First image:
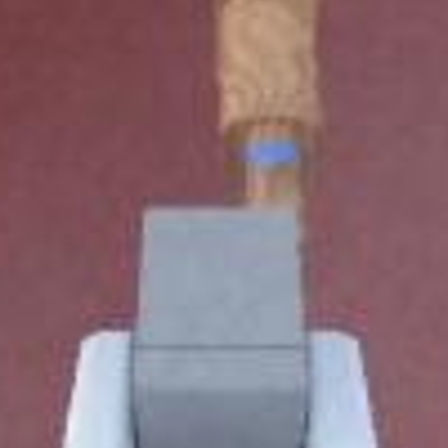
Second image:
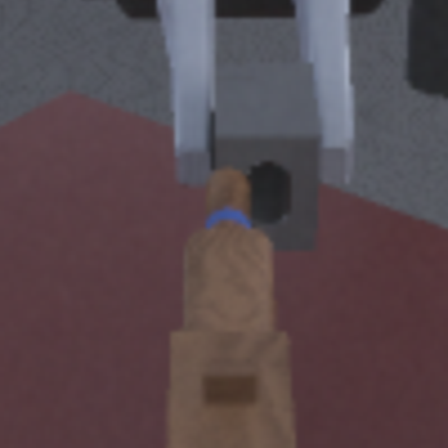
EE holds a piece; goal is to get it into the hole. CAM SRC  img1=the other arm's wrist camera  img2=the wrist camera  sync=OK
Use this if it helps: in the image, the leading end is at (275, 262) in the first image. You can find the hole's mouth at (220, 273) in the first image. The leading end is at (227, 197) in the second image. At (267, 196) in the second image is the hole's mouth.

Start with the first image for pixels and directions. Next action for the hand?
Shift the piece 7.4 mm to the left. Then push it straight in.
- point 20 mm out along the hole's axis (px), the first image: (220, 172)
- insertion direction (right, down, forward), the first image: [0.00, 0.74, -0.68]
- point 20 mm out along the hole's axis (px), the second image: (270, 259)
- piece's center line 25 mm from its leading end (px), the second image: (228, 278)
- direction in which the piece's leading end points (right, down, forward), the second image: [-0.01, -0.73, 0.69]
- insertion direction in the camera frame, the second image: [-0.01, -0.73, 0.69]
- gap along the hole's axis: 1.4 mm
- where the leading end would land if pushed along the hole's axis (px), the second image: (227, 193)
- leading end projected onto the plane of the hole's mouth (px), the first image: (275, 270)
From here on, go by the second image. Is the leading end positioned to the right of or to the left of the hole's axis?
left
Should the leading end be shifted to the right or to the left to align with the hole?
right
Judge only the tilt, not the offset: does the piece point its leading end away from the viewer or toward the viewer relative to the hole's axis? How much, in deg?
0 degrees
